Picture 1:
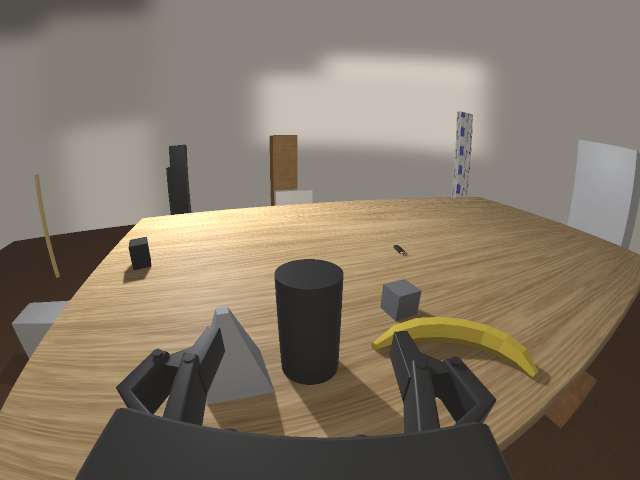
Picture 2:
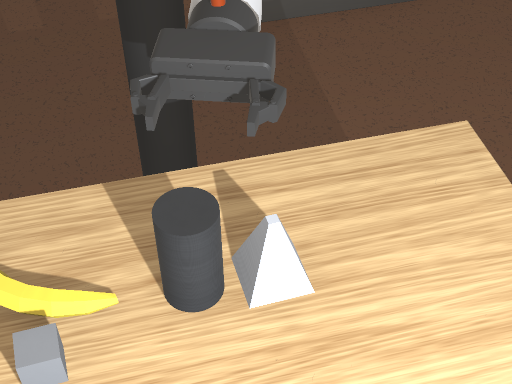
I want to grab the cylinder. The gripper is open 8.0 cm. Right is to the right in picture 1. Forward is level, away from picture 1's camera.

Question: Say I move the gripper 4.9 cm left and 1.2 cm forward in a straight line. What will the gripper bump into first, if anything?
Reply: Nothing
